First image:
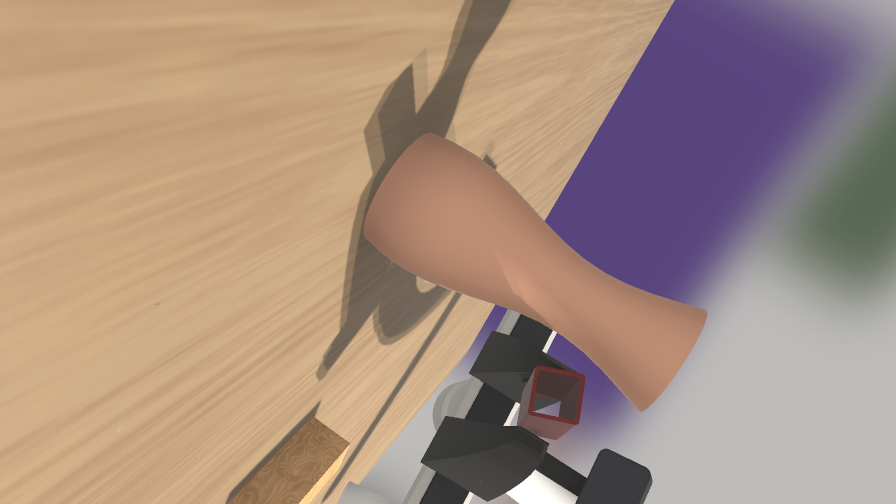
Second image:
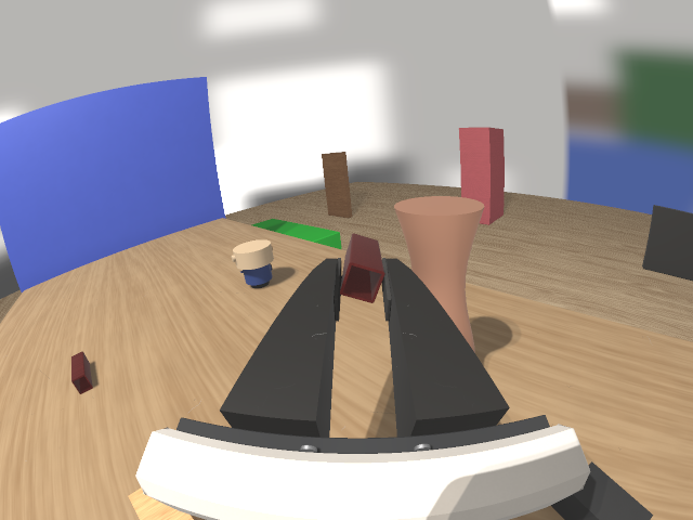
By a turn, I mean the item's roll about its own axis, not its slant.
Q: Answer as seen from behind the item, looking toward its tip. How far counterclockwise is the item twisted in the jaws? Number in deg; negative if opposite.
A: -17.2

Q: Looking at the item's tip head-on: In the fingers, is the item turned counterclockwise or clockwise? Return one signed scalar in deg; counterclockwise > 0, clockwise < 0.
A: 17.2

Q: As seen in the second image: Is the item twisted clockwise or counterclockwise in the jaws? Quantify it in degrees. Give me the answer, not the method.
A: clockwise, 17.2°
